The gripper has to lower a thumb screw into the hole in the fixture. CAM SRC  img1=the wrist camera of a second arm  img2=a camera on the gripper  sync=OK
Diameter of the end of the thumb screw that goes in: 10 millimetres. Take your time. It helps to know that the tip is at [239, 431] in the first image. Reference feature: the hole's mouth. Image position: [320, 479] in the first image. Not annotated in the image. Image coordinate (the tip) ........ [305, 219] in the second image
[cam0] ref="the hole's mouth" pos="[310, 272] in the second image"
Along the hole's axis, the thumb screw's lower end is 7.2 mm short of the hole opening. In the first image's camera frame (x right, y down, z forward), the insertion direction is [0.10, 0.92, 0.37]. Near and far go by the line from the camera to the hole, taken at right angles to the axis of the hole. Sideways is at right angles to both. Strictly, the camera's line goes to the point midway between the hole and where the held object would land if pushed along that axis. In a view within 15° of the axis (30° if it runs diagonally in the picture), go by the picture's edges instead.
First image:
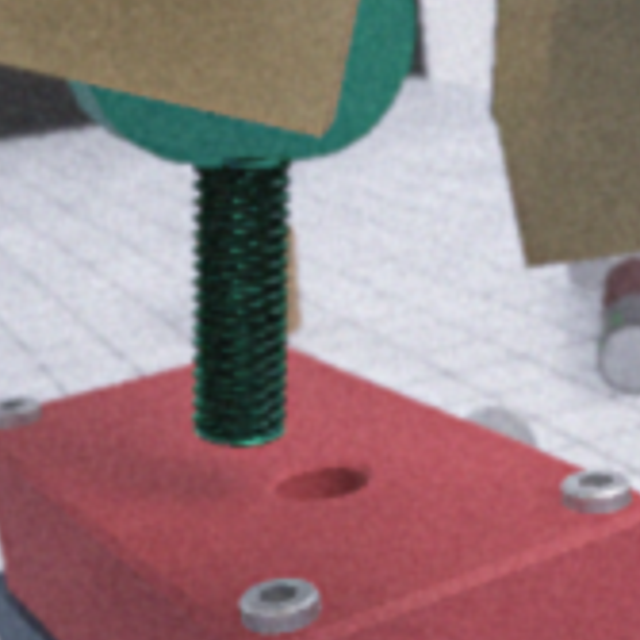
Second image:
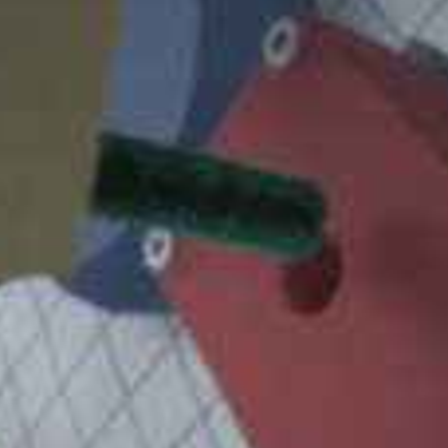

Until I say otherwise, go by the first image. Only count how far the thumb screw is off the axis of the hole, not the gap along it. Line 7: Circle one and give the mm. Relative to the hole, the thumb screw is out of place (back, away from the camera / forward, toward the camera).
Forward, toward the camera, 1 mm
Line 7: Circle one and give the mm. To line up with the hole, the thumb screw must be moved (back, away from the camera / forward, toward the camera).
Back, away from the camera, 1 mm
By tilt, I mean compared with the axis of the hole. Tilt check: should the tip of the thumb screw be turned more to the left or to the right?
right
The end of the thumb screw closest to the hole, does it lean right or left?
It leans left.
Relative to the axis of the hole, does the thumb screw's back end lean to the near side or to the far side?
near side
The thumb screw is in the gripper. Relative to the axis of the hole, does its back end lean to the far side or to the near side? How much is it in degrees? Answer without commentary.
near side, 2 degrees
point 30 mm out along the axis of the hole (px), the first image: [283, 201]
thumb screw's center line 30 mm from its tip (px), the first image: [242, 140]
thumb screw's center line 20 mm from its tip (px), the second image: [146, 183]
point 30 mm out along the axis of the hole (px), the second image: [100, 216]
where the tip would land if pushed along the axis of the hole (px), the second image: [350, 234]
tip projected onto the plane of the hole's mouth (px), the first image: [249, 495]
